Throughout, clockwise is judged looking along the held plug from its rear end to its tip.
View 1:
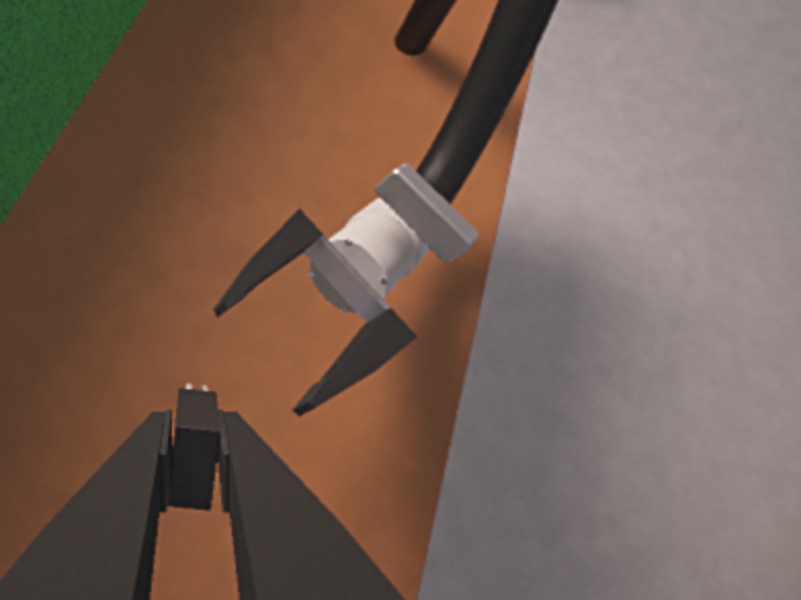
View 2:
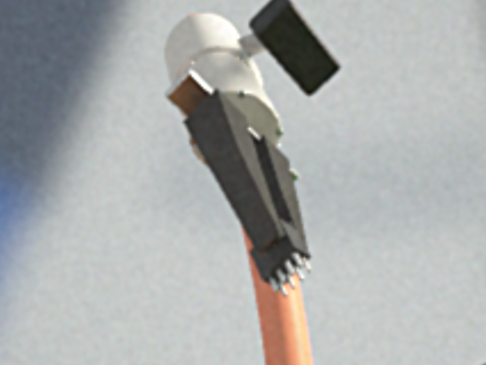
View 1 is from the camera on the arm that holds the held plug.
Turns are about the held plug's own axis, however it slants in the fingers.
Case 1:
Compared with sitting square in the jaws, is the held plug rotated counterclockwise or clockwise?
Clockwise
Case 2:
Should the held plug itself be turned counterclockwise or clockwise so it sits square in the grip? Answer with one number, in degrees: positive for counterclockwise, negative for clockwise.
6.2
